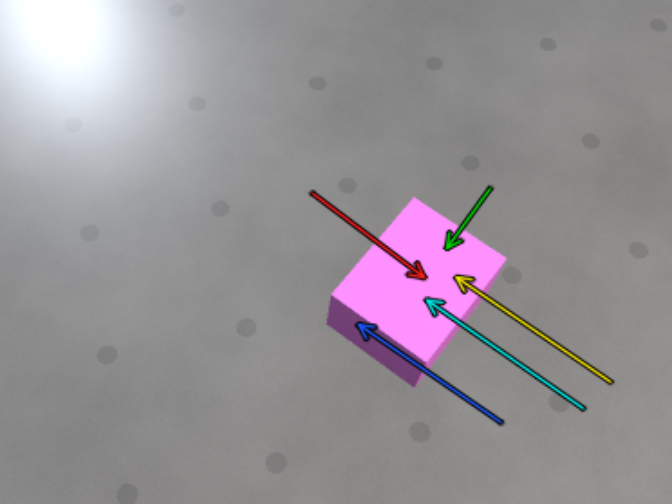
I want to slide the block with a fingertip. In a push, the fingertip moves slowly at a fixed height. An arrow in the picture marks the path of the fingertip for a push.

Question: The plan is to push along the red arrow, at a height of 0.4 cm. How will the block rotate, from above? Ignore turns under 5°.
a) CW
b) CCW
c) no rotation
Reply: a

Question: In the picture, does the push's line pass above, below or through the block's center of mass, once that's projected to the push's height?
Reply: Above it

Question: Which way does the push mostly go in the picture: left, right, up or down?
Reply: right
